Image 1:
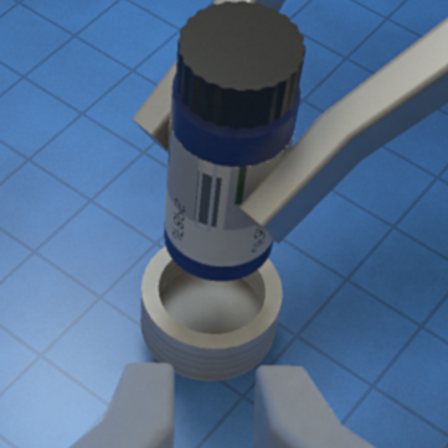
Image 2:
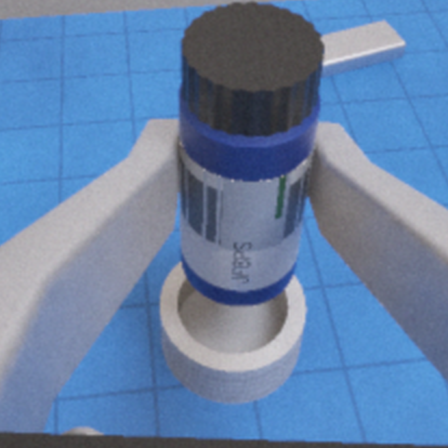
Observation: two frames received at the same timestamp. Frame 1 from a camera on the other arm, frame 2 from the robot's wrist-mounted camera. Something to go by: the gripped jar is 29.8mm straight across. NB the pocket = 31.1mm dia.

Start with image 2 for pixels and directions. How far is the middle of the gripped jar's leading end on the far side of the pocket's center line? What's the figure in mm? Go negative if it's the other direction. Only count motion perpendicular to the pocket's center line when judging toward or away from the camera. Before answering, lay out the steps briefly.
Image 2: bottom at [238, 260], pocket at [232, 302]
Image 1: bottom at [217, 241], pocket at [211, 289]
Let g be the gap along the axis, d the offset away from image 2's camera, and s the offset to the right in image 2
s ≈ 0.8 mm
In image 2 it looks 10.6 mm out along the axis: 0.54 g + 0.84 d = 10.6
In image 1 it looks 13.1 mm out along the axis: 0.58 g - 0.59 d + 0.56 s = 13.1
Solving: g = 21.0 mm, d = -0.8 mm
Answer: -0.8
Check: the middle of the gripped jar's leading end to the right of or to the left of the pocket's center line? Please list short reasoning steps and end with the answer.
Bottom at [238, 260], pocket at [232, 302]
Gap along the axis ≈ 21.1 mm
Pushed straight in, it lands at [235, 305]
Its miss has a component of 2.7 px right
Scale that way ≈ 3.6 px/mm
Offset = 2.7 / 3.6 = 0.8 mm
Answer: Right
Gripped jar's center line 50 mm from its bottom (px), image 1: [233, 113]
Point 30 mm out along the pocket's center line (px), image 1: [219, 224]
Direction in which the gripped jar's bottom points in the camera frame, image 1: [-0.02, 0.54, 0.84]
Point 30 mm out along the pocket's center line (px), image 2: [236, 236]
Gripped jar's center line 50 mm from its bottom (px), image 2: [247, 123]
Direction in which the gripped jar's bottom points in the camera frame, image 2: [-0.01, 0.74, 0.67]
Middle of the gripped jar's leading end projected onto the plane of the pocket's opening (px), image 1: [212, 285]
